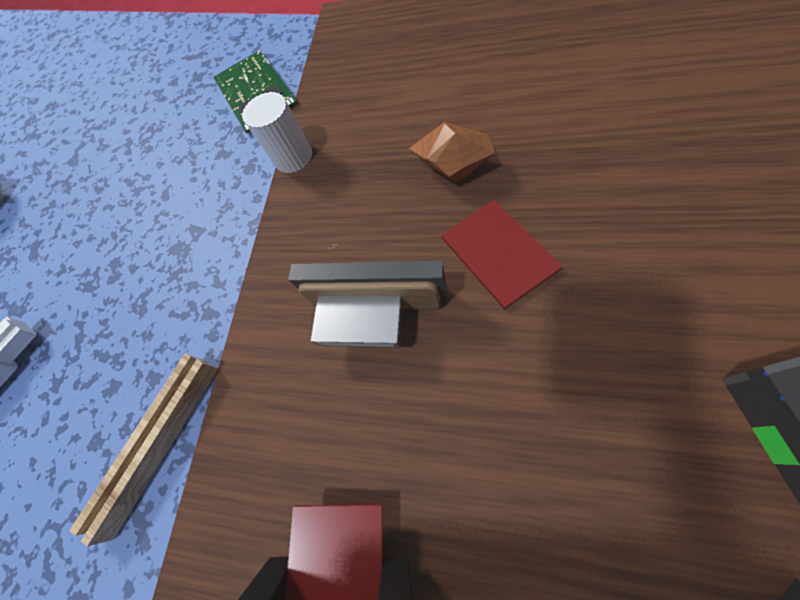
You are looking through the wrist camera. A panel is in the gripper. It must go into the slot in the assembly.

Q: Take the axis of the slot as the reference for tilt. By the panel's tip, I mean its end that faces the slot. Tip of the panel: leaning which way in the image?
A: Left
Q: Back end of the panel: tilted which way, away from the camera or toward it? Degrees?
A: Toward the camera, 1.6°
